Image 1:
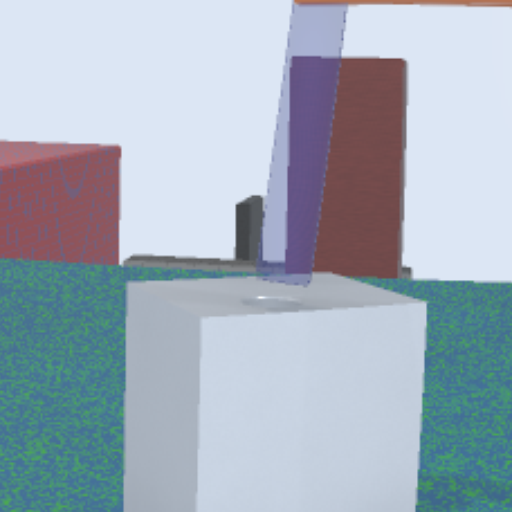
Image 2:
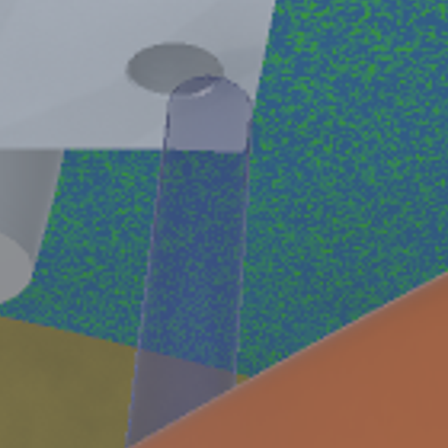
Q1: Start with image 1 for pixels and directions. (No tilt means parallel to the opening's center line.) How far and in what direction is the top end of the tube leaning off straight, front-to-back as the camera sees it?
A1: 8° away from the camera
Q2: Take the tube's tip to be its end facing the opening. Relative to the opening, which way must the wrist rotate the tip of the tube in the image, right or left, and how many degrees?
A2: Right, 6 degrees
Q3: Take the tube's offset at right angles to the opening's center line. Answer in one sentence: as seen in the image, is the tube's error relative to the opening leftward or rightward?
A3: Its error is rightward.
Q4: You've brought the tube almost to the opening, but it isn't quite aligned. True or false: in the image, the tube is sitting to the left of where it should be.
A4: False
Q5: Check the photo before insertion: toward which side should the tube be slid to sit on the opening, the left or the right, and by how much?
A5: The left, 2.1 mm
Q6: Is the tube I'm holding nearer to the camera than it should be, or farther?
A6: It's nearer than it should be.
